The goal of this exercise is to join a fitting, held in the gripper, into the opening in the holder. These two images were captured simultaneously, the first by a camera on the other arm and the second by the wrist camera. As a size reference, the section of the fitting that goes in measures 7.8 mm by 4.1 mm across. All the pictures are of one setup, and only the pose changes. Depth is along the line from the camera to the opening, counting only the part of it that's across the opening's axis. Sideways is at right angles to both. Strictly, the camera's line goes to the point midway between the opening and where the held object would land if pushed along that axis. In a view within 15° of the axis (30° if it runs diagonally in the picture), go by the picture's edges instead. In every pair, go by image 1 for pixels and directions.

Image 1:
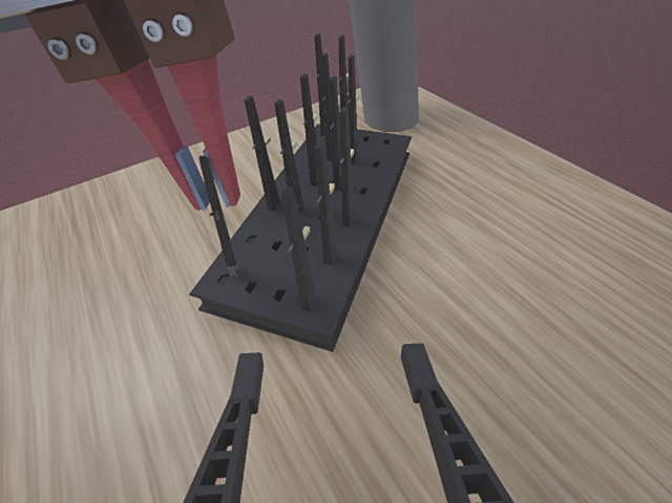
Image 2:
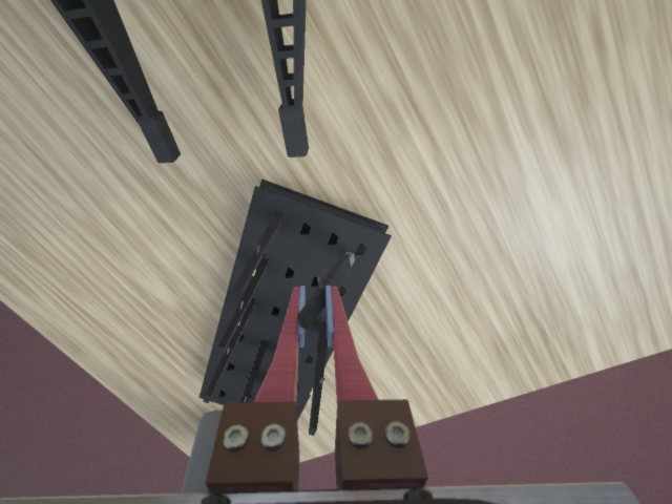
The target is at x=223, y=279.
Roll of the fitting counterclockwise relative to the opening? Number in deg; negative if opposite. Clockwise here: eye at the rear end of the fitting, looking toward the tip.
37
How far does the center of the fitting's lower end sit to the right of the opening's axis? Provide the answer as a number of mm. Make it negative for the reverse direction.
7
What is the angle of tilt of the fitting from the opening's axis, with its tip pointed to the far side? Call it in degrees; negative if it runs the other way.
17
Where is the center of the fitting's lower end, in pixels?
x=233, y=270
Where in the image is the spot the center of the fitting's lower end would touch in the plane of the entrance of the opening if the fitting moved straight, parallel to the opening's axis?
x=234, y=273

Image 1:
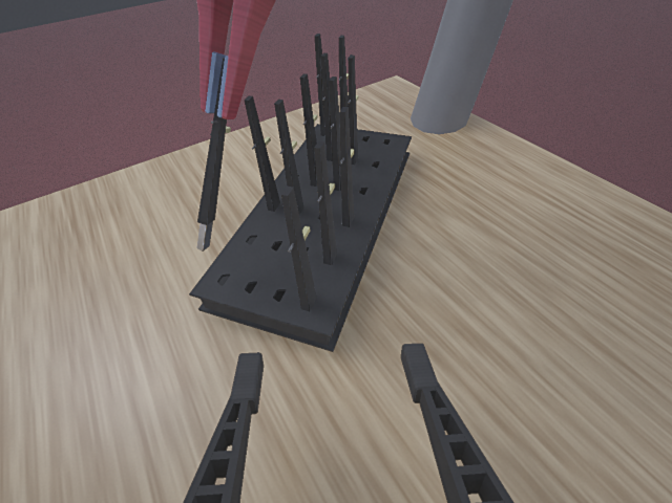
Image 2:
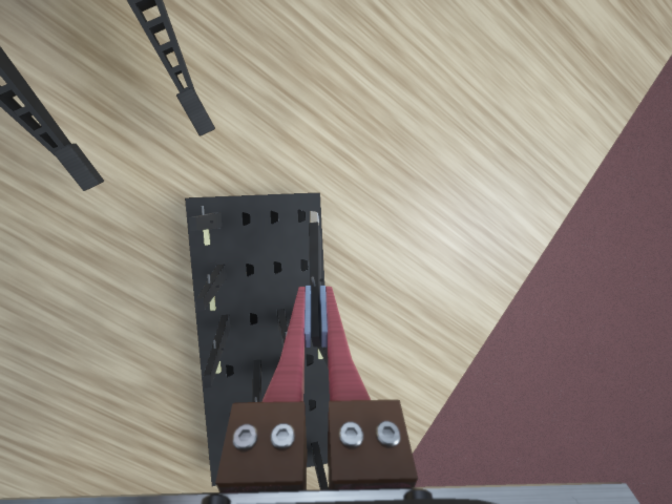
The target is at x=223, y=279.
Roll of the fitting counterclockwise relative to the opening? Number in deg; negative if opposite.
9
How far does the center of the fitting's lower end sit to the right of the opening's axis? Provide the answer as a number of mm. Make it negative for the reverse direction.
-2
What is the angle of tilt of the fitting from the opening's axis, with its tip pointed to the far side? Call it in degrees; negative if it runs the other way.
-11
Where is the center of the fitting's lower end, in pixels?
x=202, y=247
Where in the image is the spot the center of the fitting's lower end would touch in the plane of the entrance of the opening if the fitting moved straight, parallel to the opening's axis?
x=216, y=276

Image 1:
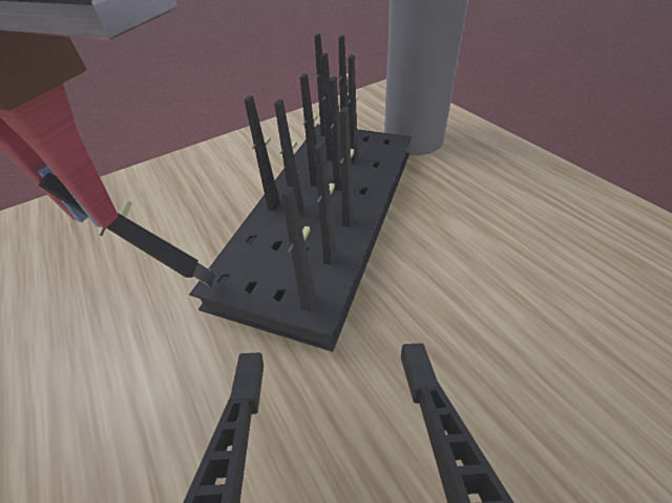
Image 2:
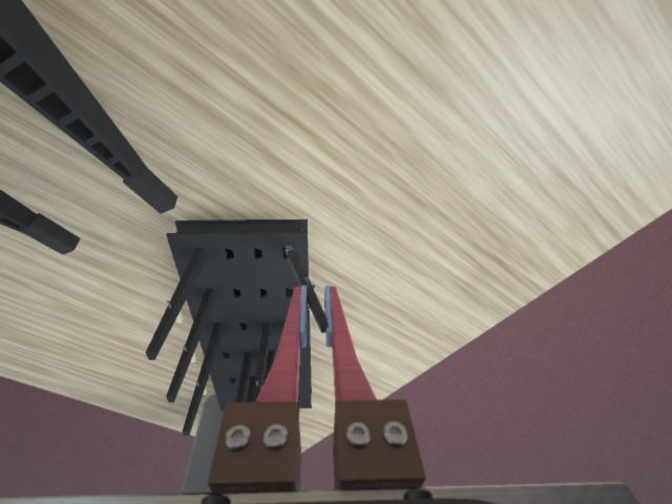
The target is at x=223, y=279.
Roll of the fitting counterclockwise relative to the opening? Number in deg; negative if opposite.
8
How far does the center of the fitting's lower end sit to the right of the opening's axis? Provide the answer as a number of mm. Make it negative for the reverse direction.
-6
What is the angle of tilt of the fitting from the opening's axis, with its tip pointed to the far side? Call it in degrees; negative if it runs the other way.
2
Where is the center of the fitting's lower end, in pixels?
x=210, y=280
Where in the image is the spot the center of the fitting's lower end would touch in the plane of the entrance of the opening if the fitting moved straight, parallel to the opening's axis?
x=213, y=285

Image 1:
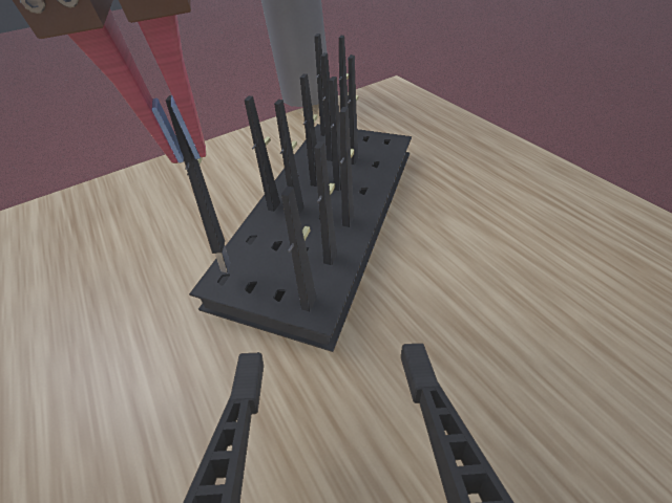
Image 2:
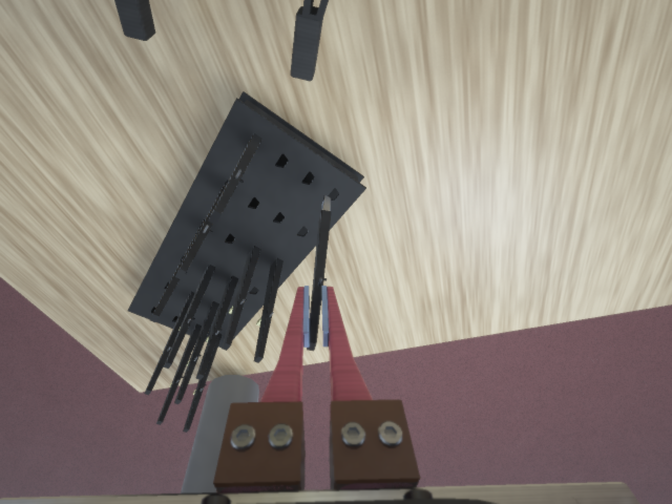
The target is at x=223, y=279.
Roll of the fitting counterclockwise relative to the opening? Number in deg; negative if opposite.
24
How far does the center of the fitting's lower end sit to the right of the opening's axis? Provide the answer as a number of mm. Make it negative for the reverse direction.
4
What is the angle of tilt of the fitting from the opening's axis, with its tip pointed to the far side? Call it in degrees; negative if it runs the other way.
-5
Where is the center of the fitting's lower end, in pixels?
x=225, y=268
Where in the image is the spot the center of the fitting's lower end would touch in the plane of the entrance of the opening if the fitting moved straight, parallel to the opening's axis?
x=230, y=279
